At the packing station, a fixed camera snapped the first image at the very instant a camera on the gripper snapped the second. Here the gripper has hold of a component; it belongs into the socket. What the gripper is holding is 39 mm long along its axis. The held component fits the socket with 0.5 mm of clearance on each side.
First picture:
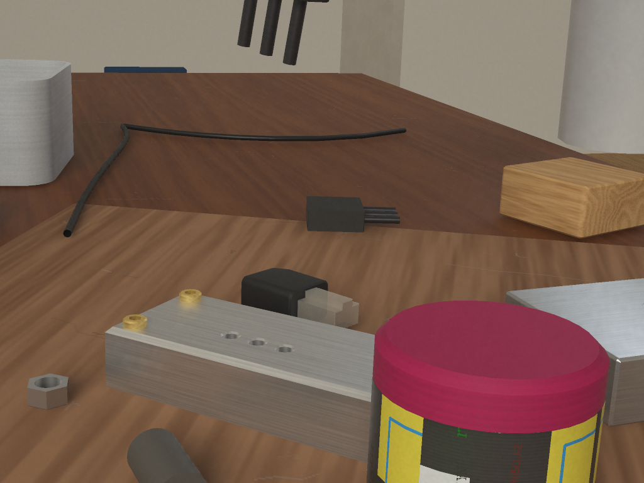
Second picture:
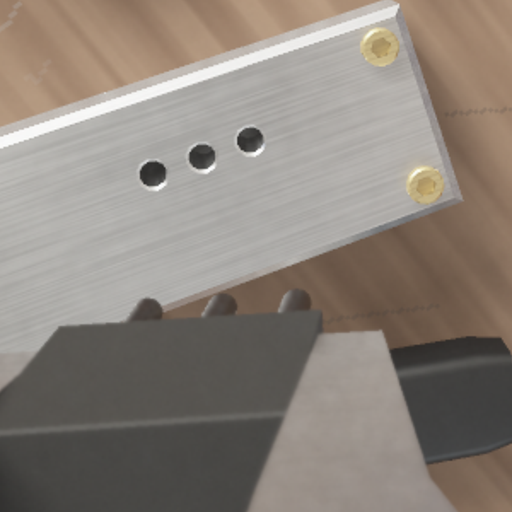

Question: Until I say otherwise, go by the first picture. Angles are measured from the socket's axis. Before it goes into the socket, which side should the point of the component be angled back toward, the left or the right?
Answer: It should be angled back toward the right.
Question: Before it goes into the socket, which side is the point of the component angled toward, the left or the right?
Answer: It's angled toward the left.
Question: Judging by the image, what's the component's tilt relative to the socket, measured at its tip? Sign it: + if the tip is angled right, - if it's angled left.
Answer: -8°
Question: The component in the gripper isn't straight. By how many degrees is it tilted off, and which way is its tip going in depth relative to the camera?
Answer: 6°, tip away from the camera
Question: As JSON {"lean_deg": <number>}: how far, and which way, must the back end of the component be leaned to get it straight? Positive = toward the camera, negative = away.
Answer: {"lean_deg": -6}
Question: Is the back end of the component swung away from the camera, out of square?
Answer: No
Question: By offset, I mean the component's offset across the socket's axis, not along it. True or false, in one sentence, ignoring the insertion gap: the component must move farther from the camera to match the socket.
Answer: False, it must not move farther from the camera.
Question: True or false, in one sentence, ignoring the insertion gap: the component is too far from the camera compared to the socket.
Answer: True, it is too far from the camera.
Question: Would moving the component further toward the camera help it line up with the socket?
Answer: Yes
